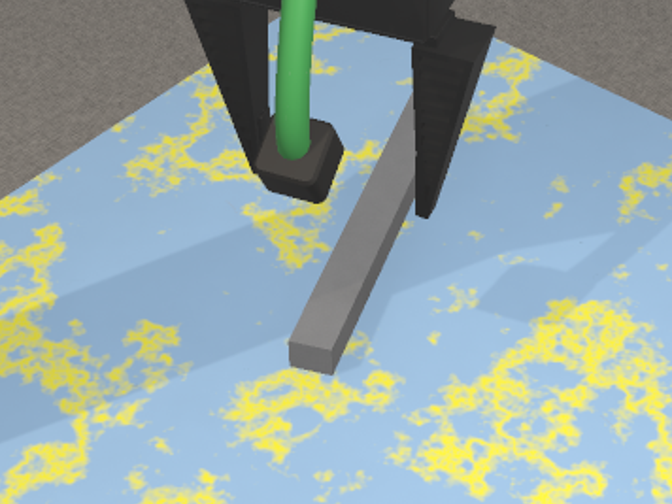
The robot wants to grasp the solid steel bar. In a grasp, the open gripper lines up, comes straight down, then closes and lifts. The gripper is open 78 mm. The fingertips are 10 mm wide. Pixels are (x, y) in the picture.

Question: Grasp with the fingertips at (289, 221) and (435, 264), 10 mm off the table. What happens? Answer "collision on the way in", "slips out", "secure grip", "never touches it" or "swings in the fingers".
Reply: secure grip
